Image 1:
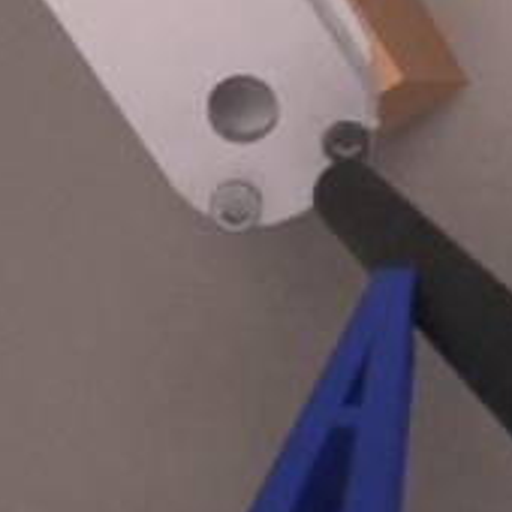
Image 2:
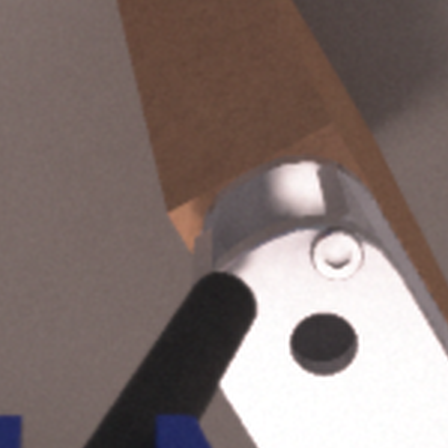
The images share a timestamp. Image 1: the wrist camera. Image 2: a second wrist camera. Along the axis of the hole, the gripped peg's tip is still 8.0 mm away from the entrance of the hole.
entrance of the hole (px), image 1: [242, 109]
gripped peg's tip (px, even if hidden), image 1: [345, 193]
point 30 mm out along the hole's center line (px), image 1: [220, 191]
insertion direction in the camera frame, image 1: [-0.08, -0.17, 0.98]
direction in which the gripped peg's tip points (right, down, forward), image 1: [-0.33, -0.09, 0.94]
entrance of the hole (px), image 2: [323, 344]
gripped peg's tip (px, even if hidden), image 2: [225, 302]
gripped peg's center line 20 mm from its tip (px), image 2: [178, 377]
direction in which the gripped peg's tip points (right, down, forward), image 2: [0.33, -0.28, 0.90]
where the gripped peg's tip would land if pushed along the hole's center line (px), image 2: [224, 279]
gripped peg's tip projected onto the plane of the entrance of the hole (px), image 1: [346, 171]
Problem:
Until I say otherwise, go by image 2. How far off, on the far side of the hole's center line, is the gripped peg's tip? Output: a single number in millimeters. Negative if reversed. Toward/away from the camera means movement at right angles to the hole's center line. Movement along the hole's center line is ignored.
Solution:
-10
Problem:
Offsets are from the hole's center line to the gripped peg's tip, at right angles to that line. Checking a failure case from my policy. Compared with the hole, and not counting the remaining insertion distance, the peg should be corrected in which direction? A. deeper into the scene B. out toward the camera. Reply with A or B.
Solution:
A
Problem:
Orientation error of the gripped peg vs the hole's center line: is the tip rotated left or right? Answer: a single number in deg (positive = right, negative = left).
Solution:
15
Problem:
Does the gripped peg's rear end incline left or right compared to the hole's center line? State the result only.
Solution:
left
